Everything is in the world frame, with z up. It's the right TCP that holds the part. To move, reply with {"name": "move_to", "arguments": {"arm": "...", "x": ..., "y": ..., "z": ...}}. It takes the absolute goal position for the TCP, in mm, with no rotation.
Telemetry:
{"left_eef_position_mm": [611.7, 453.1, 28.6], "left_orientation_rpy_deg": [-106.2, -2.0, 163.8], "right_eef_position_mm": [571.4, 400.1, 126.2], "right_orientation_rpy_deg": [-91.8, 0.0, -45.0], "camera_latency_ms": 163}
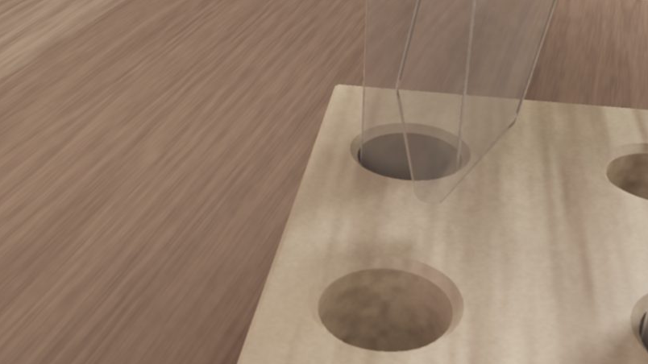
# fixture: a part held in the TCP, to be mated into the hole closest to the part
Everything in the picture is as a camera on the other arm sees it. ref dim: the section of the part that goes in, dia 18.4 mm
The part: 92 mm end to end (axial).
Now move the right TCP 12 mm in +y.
{"name": "move_to", "arguments": {"arm": "right", "x": 571.4, "y": 412.1, "z": 126.2}}
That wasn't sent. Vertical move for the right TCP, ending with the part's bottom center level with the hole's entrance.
{"name": "move_to", "arguments": {"arm": "right", "x": 571.4, "y": 400.1, "z": 119.3}}
